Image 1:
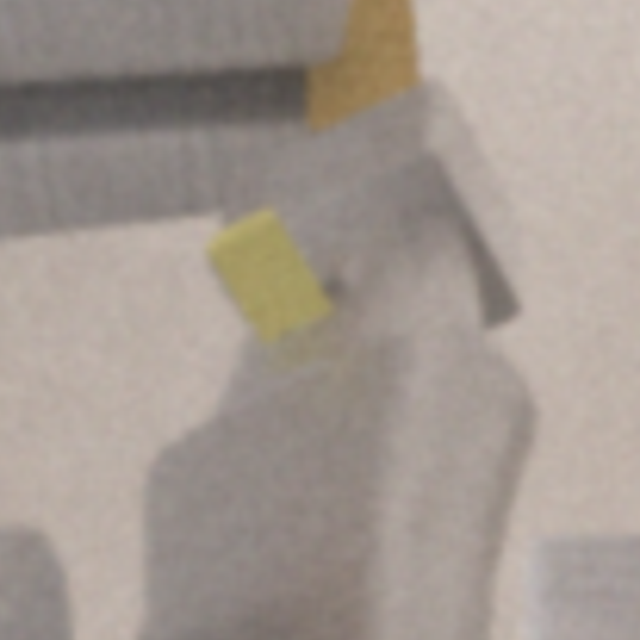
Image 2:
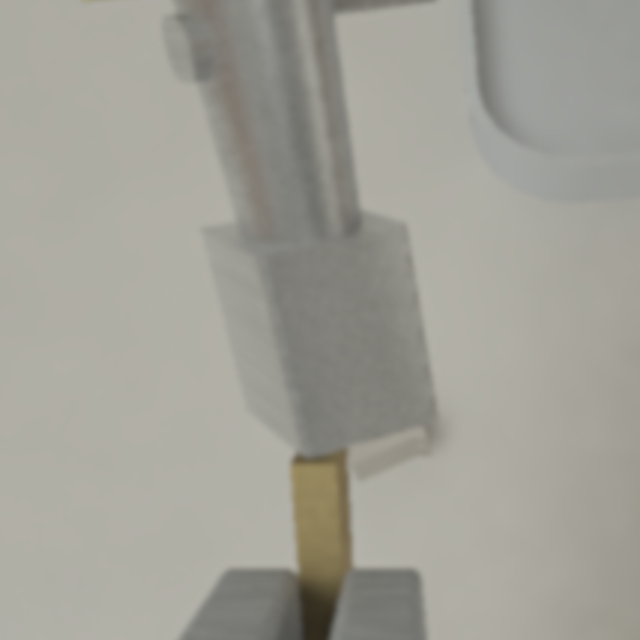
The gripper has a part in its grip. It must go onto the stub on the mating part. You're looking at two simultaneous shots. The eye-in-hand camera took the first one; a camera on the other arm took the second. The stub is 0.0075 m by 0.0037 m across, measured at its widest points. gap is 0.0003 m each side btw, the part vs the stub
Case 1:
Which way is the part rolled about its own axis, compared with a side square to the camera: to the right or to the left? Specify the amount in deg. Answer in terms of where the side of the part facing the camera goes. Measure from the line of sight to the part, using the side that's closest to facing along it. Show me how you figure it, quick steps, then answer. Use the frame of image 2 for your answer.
Across its leading end, its midline runs from (273, 434) to (404, 398)
Square to the camera, that would run from (269, 428) to (409, 404)
So it's rolled about 17° to the right
So: right, 17°
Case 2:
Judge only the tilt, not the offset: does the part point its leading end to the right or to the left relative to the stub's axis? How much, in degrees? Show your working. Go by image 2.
Leading end at (340, 416)
20 mm back along its center line: (284, 151)
If it were straight, that would be at (326, 147)
The difference has a component of 42.3 px to the left
At about 13.96 px/mm, that's 42.3 / 13.96 = 3.0 mm
Its tail end leans asin(3.0 / 20) = 9° that way, so its leading end points to the right
So: right, 9°
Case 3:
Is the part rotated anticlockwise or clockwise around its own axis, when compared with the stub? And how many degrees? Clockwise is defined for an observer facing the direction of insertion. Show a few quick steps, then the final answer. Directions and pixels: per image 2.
Across its leading end, its midline runs from (273, 434) to (404, 398)
Matched to the stub, that would run from (270, 424) to (409, 408)
So it's rolled about 28° anticlockwise
So: anticlockwise, 28°
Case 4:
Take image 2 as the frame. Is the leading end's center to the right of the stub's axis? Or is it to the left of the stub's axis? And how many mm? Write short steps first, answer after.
Leading end at (340, 416), stub at (319, 450)
Gap along the axis ≈ 2.8 mm
Pushed straight on, it lands at (341, 449)
Its miss has a component of 22.3 px to the right
Scale that way ≈ 12.36 px/mm
Offset = 22.3 / 12.36 = 1.8 mm
So: right, 1.8 mm
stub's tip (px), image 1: (369, 157)
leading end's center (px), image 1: (379, 201)
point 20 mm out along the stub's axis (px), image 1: (379, 313)
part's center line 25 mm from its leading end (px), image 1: (356, 353)
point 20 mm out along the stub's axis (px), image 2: (303, 187)
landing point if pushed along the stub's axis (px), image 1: (377, 181)
